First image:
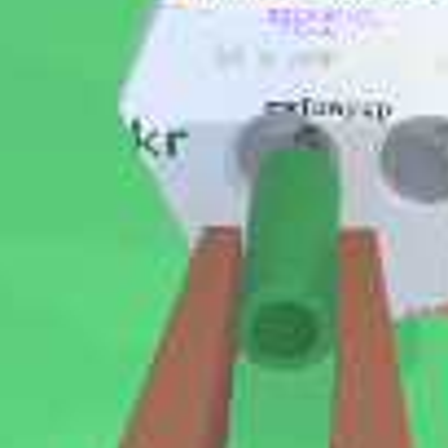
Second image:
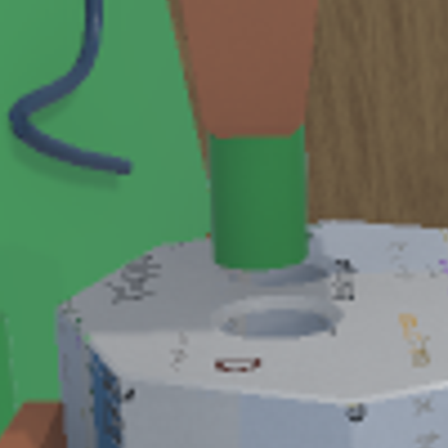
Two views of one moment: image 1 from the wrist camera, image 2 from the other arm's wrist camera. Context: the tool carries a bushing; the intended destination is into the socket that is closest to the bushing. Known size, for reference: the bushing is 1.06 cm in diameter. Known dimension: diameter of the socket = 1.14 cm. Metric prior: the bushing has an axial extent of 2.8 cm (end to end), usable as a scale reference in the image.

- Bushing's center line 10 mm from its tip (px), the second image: (257, 168)
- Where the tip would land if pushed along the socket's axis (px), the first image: (297, 177)
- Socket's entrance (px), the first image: (282, 162)

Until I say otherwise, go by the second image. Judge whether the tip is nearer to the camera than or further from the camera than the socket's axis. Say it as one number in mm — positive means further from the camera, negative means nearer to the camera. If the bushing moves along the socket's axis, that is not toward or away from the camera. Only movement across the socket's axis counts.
-1.7

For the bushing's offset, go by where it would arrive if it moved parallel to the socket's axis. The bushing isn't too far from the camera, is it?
No, it isn't.

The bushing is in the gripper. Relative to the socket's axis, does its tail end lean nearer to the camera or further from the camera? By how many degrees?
0.0 deg
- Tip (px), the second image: (260, 256)
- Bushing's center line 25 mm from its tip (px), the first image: (285, 315)
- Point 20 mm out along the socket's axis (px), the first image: (272, 260)
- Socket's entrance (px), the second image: (278, 267)
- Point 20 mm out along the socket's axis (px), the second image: (273, 91)
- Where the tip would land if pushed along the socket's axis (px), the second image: (260, 272)

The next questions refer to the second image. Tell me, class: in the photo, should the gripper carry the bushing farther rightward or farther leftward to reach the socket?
It should carry it farther rightward.

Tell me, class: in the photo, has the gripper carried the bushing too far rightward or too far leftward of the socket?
It has carried it too far leftward.
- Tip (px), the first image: (296, 186)
